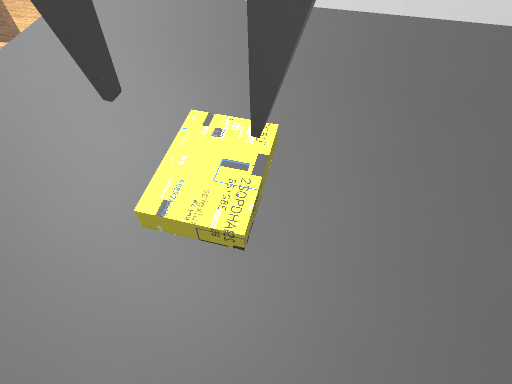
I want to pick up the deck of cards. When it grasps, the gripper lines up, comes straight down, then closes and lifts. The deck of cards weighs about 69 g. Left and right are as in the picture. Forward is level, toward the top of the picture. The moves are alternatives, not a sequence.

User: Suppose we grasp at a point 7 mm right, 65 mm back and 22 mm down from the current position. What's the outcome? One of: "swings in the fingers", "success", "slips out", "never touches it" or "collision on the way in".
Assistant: success

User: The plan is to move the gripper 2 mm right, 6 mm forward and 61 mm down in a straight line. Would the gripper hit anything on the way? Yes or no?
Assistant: Yes

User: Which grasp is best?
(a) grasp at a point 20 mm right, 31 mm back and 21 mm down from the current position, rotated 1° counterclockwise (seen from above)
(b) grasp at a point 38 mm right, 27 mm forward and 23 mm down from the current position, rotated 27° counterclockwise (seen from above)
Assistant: (a)

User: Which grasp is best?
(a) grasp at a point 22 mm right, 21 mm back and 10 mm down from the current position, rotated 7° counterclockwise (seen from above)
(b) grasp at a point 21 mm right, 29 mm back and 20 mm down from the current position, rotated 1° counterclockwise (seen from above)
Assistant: (b)

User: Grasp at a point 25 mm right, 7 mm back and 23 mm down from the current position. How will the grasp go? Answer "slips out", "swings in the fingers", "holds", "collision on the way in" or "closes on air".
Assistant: holds

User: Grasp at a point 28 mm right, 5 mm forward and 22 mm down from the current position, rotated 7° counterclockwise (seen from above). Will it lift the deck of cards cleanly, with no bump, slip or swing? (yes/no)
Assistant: yes

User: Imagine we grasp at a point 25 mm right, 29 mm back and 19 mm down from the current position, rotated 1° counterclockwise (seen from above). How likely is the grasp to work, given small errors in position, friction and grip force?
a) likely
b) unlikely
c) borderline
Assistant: a

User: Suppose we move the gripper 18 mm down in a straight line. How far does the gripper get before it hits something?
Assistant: About 13 mm
